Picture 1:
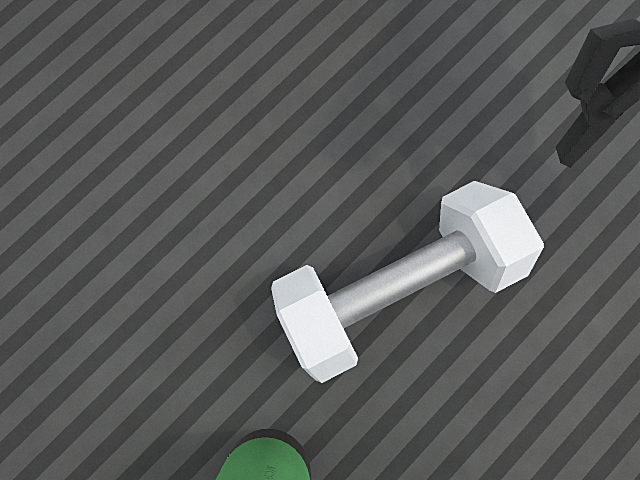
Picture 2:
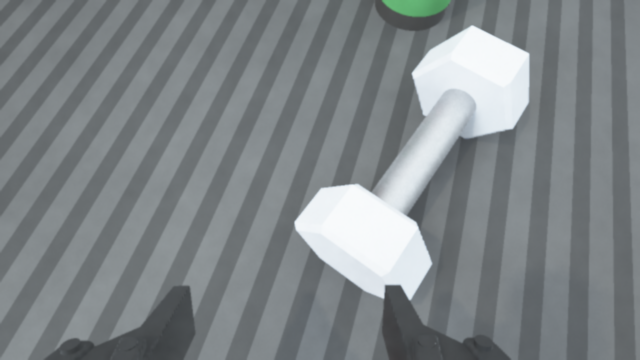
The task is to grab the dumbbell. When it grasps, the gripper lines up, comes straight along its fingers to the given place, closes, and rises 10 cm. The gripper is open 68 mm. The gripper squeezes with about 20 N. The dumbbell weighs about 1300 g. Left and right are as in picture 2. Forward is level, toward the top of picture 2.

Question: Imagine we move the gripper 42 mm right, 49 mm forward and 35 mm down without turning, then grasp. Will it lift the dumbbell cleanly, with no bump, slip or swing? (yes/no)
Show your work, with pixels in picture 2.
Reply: Open fingertips: (313, 210) and (448, 210)
Their height above the table: 57 mm
Way in: a finger hits the dumbbell at (313, 230).
Answer: no

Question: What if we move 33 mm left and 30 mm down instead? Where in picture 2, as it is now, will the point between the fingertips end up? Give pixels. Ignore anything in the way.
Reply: (217, 314)

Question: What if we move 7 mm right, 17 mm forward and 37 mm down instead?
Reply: (310, 275)

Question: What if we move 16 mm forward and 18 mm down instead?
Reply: (292, 271)

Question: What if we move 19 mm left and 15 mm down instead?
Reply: (244, 312)

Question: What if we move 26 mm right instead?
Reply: (362, 309)

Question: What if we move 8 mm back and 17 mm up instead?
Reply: (283, 332)

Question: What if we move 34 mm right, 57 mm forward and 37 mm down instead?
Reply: (363, 196)
